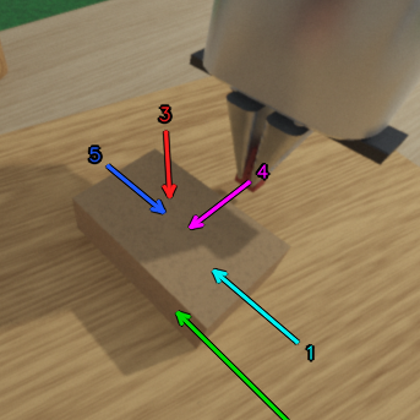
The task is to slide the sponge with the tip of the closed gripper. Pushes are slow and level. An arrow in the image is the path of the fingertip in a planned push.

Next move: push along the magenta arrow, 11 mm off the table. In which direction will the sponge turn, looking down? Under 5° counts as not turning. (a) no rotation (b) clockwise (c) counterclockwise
a
